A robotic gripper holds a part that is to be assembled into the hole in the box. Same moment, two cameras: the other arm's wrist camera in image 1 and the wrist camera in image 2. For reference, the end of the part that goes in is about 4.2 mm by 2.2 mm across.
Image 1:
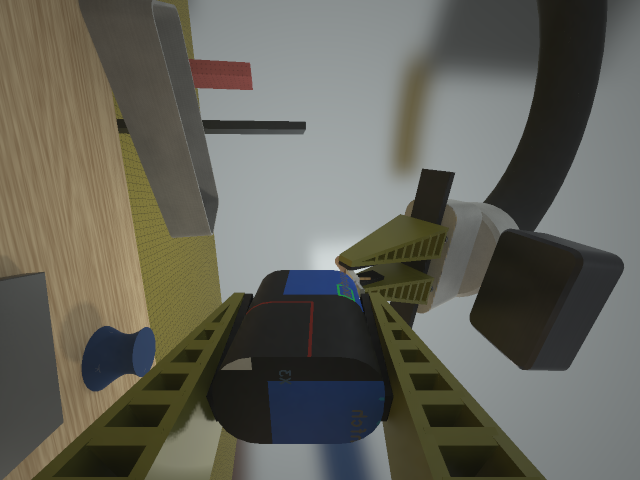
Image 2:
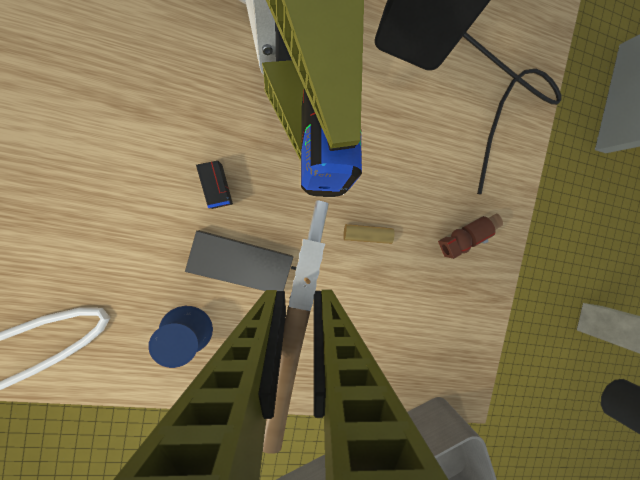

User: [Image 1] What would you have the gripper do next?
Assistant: Swing the part's rear end 5° right and 11° to the near side, pivoting on its tip. Move the part 0.0211 m left and 0.0070 m to the near side. Then push it straight in.

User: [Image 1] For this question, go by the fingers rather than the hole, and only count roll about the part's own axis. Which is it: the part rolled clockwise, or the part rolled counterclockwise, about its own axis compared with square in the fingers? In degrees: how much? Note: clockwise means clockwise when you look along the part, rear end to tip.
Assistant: Clockwise, 6°
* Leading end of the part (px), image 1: [362, 294]
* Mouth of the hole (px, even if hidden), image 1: [303, 300]
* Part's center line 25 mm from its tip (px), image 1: [350, 277]
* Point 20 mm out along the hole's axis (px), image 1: [306, 274]
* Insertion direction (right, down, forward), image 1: [0.00, 0.30, -0.95]
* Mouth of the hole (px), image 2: [324, 187]
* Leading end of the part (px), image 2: [322, 202]
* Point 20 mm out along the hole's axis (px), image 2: [324, 237]
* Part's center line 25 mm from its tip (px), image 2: [304, 284]
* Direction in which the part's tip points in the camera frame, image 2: [0.21, -0.97, 0.10]
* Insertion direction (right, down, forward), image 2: [0.00, -0.99, 0.13]
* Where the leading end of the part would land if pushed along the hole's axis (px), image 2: [322, 163]
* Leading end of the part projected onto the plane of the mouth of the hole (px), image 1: [368, 312]
